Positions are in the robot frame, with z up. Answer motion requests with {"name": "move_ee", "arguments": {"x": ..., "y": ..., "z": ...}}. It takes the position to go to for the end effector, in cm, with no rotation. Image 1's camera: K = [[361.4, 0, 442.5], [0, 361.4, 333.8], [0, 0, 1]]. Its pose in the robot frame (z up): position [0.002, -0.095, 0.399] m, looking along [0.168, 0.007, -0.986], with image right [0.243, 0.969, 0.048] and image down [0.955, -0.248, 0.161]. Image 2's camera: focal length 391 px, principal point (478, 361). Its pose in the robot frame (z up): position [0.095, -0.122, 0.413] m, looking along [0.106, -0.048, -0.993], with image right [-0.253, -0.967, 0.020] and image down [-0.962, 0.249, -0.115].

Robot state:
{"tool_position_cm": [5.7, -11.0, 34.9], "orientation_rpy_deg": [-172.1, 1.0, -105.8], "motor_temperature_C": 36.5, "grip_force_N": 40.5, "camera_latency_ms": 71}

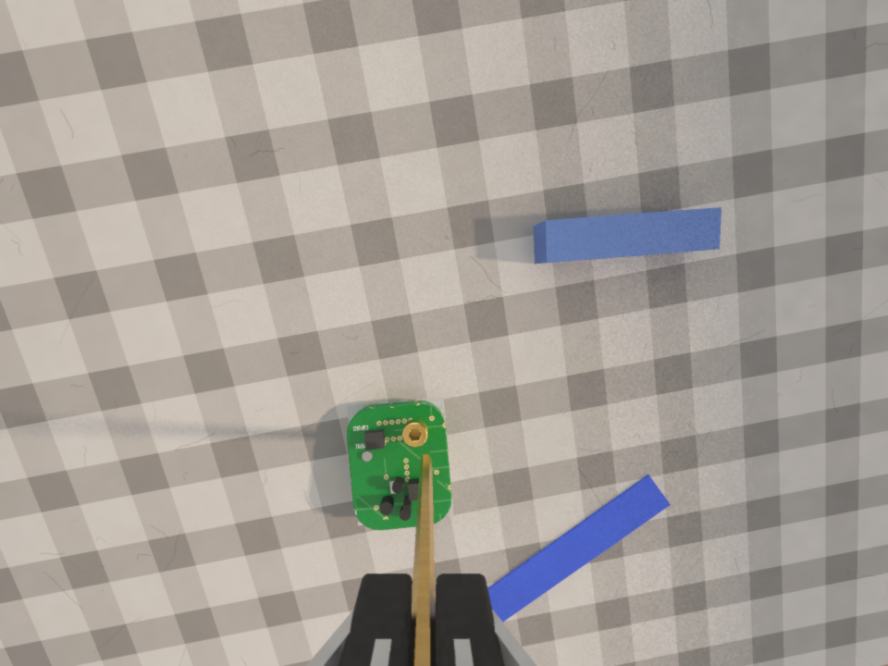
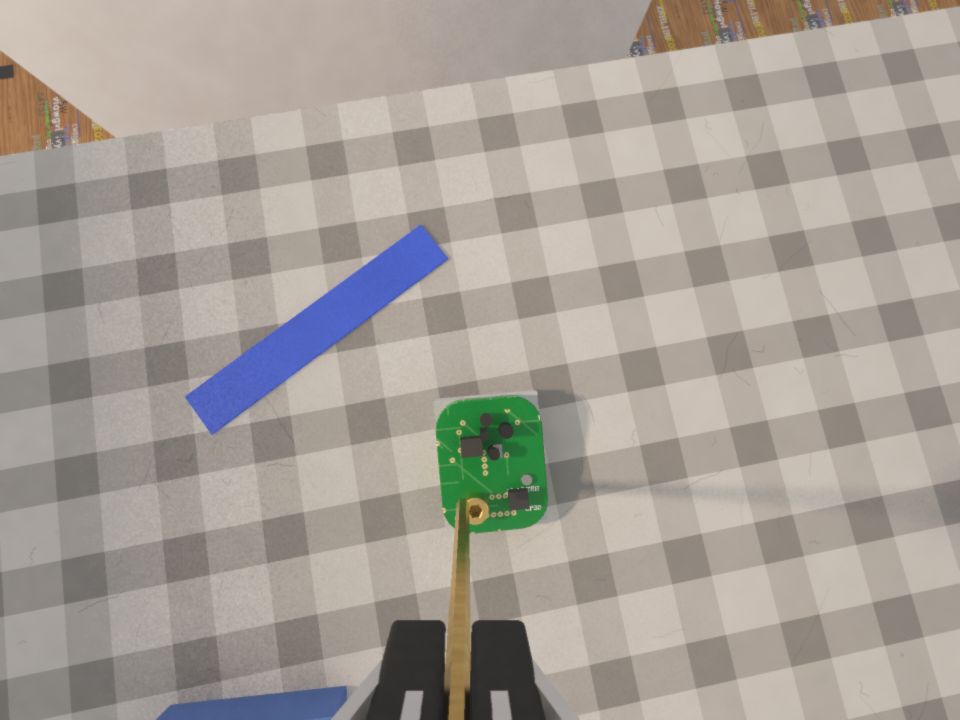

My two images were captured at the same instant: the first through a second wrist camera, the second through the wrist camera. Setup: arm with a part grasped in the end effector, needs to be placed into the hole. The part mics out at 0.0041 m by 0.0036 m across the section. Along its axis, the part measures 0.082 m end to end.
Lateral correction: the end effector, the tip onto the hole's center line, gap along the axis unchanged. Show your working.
Now at [5.7, -11.0, 34.9]
Move by [-0.7, -0.3, -0.1]
x: 5.7 - 0.7 = 5.0
y: -11.0 - 0.3 = -11.3
z: 34.9 - 0.1 = 34.8
Answer: {"name": "move_ee", "arguments": {"x": 5.0, "y": -11.3, "z": 34.8}}
